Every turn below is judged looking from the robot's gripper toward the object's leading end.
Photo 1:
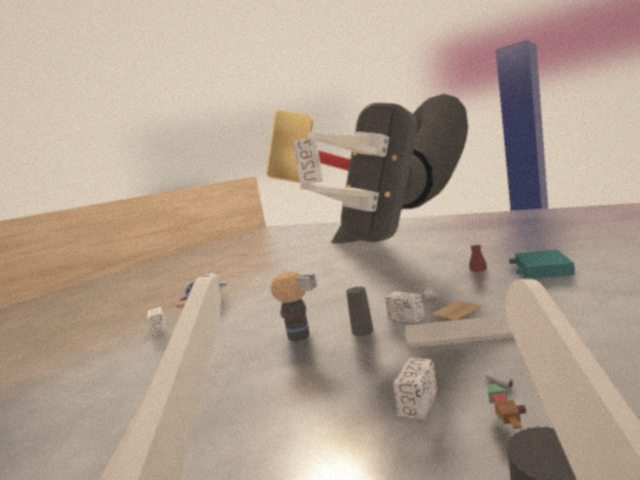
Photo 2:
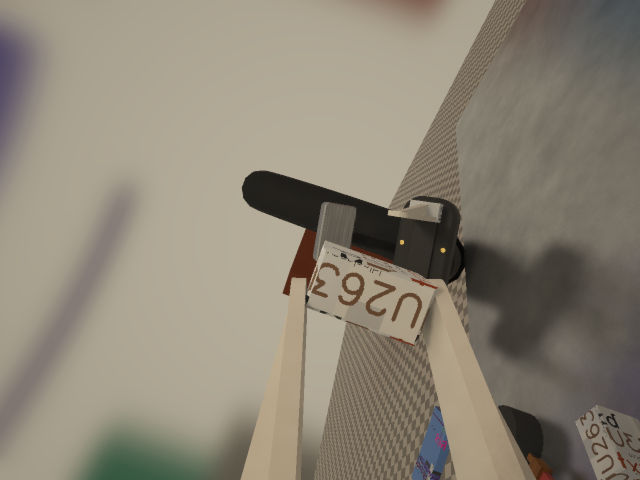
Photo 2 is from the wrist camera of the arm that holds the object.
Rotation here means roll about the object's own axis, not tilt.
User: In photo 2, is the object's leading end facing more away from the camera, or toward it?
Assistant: away
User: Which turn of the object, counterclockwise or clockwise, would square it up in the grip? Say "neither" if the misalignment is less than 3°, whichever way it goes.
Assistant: counterclockwise
